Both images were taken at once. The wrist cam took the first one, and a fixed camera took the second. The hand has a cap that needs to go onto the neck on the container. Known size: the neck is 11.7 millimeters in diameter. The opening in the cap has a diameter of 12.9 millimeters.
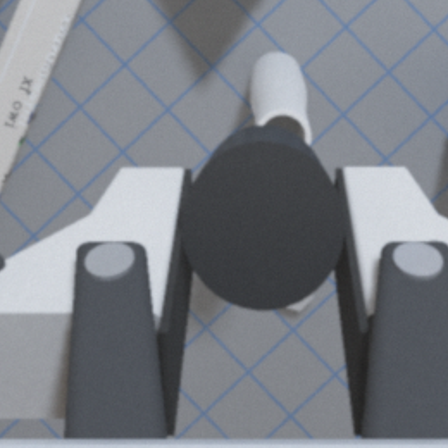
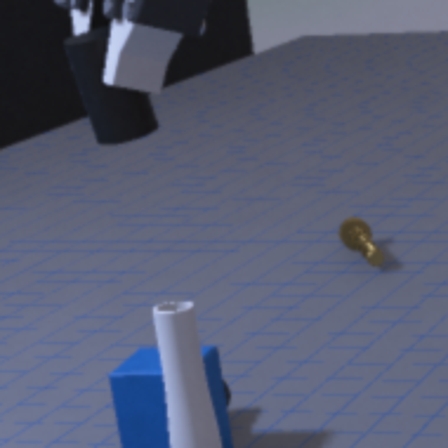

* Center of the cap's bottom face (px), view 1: [264, 186]
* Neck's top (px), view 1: [282, 137]
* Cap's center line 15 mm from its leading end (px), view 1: [263, 204]
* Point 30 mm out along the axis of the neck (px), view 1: [287, 182]
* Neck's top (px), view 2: [173, 306]
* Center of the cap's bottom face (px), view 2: [128, 135]
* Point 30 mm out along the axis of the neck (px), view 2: [156, 203]
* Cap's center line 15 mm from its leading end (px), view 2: [110, 80]
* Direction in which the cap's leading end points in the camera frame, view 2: [0.20, 0.86, 0.46]
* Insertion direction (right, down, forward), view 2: [0.07, 0.92, 0.39]
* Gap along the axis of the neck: 50.3 mm
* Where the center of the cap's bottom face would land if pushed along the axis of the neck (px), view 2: [158, 313]
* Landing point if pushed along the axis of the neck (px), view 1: [263, 110]

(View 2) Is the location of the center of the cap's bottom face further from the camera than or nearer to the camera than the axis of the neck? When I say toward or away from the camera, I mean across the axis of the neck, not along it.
Nearer

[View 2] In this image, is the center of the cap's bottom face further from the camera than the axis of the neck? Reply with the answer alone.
No

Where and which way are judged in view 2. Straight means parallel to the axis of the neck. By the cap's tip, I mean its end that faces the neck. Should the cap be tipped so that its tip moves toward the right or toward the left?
Its tip should move toward the left.

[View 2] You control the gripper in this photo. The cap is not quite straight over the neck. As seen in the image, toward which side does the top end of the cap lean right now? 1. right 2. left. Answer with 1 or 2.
2

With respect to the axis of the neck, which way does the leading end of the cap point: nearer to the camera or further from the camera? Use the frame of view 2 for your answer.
Further

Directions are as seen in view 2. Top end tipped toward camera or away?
toward

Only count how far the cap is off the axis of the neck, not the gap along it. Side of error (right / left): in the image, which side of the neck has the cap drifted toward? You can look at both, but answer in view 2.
Left

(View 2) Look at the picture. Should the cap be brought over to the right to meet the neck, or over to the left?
right

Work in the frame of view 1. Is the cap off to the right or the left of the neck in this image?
The left

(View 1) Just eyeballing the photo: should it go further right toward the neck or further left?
It should go further right.
